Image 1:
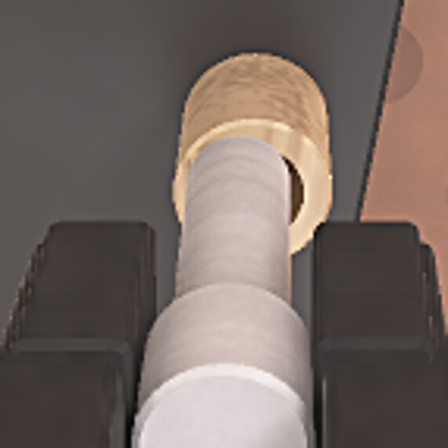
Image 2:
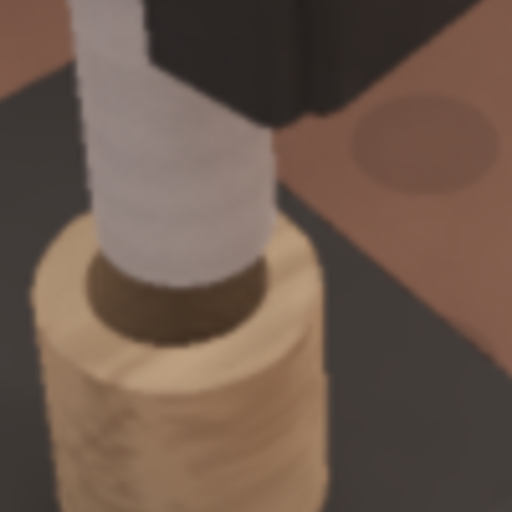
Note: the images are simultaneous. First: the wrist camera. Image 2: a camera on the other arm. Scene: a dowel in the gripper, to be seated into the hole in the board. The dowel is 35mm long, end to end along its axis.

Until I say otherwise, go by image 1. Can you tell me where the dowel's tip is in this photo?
(239, 182)
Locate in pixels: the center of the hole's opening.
(253, 194)
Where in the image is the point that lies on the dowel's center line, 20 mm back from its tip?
(231, 314)
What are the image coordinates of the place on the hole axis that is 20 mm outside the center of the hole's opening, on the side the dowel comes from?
(249, 326)
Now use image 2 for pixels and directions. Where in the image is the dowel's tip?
(185, 221)
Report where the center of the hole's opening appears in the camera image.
(176, 280)
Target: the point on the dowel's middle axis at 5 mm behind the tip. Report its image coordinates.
(179, 143)
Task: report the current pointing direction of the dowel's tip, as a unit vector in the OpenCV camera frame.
[0.05, 0.69, 0.72]
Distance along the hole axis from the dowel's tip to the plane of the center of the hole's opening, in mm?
1.6 mm
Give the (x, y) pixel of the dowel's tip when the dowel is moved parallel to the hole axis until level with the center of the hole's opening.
(187, 246)
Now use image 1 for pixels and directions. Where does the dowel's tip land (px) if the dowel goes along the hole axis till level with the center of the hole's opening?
(239, 173)
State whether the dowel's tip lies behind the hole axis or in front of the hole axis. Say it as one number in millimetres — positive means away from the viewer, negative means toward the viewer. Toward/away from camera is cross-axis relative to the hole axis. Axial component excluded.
-1.9
